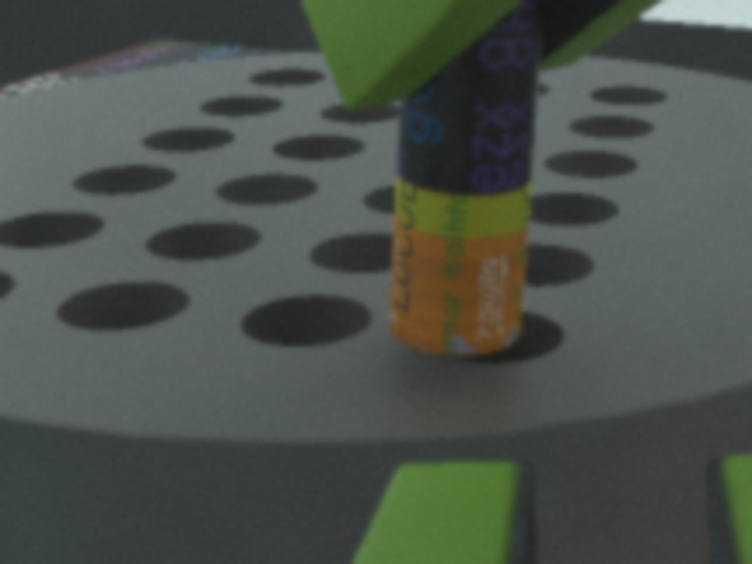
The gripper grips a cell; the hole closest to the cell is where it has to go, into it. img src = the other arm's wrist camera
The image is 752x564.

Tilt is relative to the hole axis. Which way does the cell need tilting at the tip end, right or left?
Right
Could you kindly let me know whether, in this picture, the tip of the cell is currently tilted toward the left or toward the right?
The tip is tilted toward the left.
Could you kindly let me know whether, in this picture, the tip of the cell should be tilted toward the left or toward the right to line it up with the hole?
The tip should be tilted toward the right.
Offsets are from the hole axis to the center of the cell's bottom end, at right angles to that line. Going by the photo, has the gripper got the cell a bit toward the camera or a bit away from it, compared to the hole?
A bit toward the camera, 4.1 mm.
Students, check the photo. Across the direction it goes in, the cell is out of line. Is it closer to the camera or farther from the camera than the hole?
Closer
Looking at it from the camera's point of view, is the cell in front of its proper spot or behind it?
front
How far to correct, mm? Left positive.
-6.1 mm
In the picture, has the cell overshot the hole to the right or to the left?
It has overshot to the left.
